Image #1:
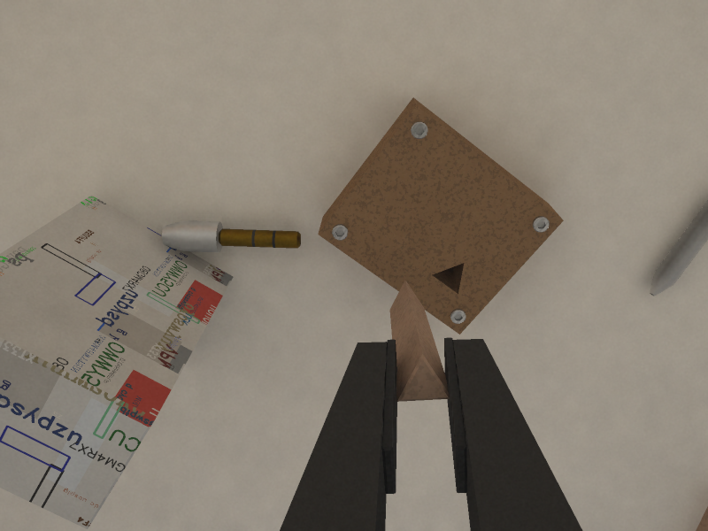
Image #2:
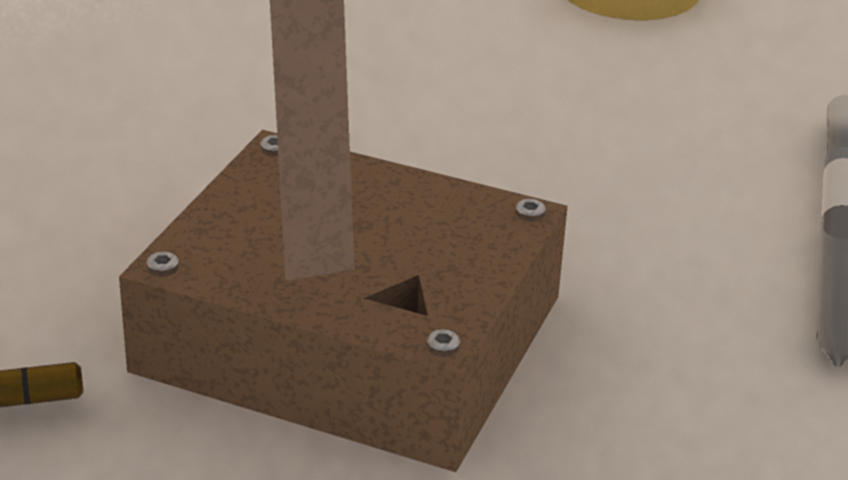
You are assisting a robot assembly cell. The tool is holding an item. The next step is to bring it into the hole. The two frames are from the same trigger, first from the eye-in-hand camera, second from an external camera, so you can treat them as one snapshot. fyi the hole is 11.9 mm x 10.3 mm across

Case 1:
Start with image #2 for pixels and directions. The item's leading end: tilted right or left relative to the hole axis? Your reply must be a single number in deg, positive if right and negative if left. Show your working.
Leading end at [314, 269]
30 mm back along its center line: [306, 93]
If it were straight, that would be at [314, 110]
The difference has a component of 9.7 px left
At about 6.49 px/mm, that's 9.7 / 6.49 = 1.5 mm
Its tail end leans asin(1.5 / 30) = 3° that way, so its leading end points right
Final answer: 3
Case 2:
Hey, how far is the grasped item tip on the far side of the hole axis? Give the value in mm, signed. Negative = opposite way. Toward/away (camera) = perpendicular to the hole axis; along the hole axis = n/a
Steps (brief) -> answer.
Image #2: leading end at [314, 269], hole at [403, 296]
Image #1: leading end at [406, 298], hole at [451, 277]
Let g be the gap along the axis, d the offset away from image #2's camera, and s the offset to the right in image #2
s ≈ -14.8 mm
In image #2 it looks 3.9 mm out along the axis: 0.8 g + 0.6 d + 0.02 s = 3.9
In image #1 it looks 3.1 mm out along the axis: 0.39 g - 0.8 d + 0.46 s = 3.1
Solving: g = 10.6 mm, d = -7.2 mm
Final answer: -7.2
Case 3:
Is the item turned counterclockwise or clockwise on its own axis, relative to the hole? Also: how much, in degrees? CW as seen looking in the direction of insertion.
counterclockwise, 41°
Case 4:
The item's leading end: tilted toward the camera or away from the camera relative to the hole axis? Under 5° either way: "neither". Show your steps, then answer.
If it were straight, the item would be seen about 54° from end-on
It's seen about 66° from end-on
Its tail end leans 66 - 54 = 12° away from the camera, so its leading end points toward the camera
Final answer: toward
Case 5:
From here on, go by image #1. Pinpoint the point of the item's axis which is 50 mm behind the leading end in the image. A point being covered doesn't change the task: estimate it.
[414, 337]
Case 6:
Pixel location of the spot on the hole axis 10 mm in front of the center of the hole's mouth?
[454, 288]
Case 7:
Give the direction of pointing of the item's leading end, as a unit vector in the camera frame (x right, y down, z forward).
[0.03, -0.16, 0.99]
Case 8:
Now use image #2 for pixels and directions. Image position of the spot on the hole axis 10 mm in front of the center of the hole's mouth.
[405, 248]
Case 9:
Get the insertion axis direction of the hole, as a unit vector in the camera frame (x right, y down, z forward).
[-0.04, 0.82, 0.57]
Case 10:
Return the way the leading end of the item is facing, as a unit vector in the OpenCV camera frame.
[0.02, 0.92, 0.39]
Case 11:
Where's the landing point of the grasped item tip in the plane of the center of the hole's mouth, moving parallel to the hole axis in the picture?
[314, 320]
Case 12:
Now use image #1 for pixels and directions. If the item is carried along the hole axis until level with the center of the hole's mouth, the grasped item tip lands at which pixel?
[405, 286]
